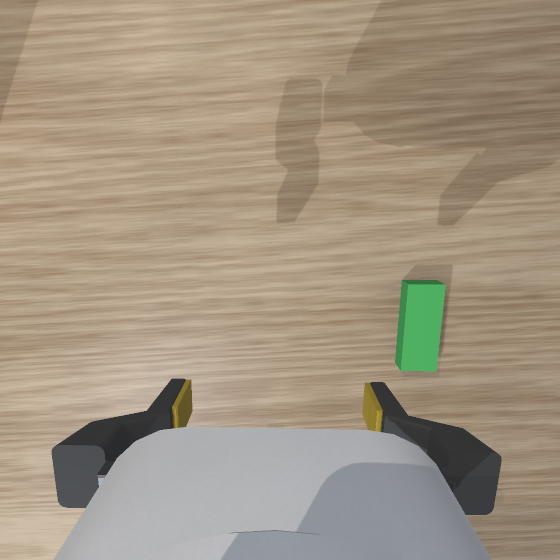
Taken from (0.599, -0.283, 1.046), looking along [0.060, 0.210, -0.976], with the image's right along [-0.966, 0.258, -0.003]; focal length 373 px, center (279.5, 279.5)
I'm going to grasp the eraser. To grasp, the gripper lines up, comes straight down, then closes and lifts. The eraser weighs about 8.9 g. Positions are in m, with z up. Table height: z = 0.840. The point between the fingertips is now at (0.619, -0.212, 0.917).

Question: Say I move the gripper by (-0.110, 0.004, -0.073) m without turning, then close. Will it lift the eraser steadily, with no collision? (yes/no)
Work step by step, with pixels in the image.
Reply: Open fingertips: (412, 287) and (529, 289)
Their height above the table: 0.005 m
Way in: a finger hits the eraser at (416, 284).
Answer: no
